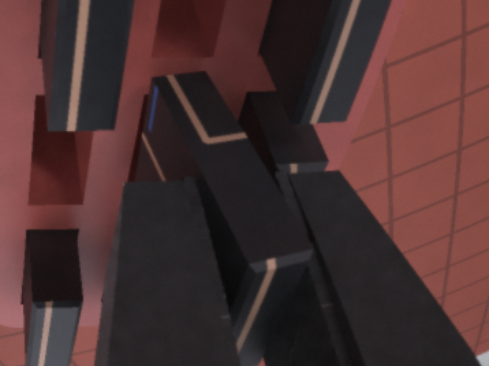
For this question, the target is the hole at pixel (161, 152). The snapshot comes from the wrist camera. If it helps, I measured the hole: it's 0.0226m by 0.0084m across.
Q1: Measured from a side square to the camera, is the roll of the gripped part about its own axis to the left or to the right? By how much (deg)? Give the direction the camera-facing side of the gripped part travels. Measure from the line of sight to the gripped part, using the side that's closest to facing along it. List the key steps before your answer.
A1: Across its leading end, its midline runs from (144, 137) to (185, 131)
Square to the camera, that would run from (145, 144) to (185, 124)
So it's rolled about 27° to the right
Answer: right, 27°

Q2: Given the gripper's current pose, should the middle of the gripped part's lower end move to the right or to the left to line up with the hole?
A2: left

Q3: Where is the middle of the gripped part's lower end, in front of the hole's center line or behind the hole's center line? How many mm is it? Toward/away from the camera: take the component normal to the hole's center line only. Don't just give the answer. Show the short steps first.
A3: Leading end at (165, 134), hole at (161, 152)
Gap along the axis ≈ 1.5 mm
Pushed straight in, it lands at (163, 126)
Its miss has a component of 24.0 px toward the viewer
Scale that way ≈ 4.78 px/mm
Offset = 24.0 / 4.78 = 5.0 mm
Answer: in front, 5.0 mm

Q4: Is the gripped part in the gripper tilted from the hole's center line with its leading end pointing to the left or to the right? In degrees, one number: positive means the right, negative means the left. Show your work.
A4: Leading end at (165, 134)
30 mm back along its center line: (250, 308)
If it were straight, that would be at (209, 323)
The difference has a component of 43.2 px to the right
At about 9.08 px/mm, that's 43.2 / 9.08 = 4.8 mm
Its tail end leans asin(4.8 / 30) = 9° that way, so its leading end points to the left
Answer: -9

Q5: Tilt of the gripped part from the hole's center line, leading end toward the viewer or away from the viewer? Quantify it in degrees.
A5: away, 1°

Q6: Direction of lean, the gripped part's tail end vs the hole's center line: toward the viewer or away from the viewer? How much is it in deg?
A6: toward, 1°
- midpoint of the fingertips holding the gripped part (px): (218, 221)
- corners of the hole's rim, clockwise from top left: (144, 94), (204, 92), (175, 201), (122, 203)
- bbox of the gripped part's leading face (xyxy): [135, 72, 197, 189]
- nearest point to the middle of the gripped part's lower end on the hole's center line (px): (163, 159)
